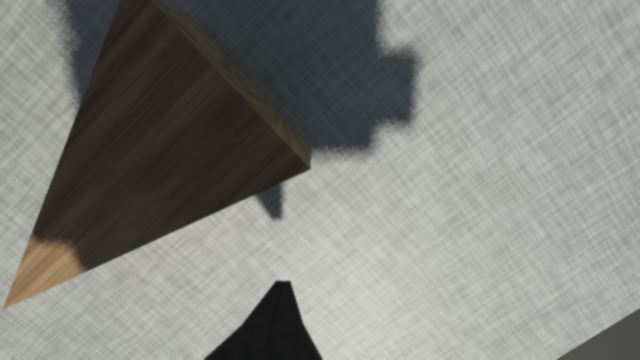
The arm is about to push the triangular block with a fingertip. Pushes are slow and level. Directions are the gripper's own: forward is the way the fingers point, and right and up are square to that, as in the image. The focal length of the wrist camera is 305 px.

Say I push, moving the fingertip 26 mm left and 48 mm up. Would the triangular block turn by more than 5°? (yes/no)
yes
